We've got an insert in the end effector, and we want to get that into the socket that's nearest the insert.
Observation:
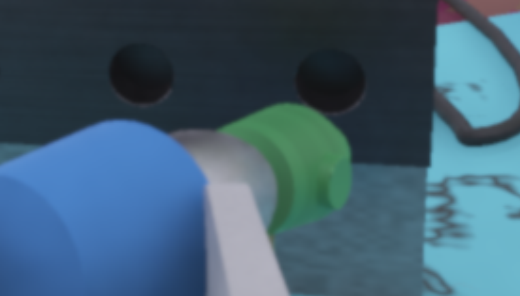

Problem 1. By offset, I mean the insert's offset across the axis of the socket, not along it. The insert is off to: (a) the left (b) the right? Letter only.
a
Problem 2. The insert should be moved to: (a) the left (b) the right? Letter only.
b
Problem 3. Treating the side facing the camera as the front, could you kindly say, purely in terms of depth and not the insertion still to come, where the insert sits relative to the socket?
Behind it
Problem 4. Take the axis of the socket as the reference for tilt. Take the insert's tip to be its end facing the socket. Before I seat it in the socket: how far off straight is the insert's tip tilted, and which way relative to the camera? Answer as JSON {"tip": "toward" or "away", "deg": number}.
{"tip": "away", "deg": 10}
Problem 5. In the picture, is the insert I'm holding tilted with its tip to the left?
No
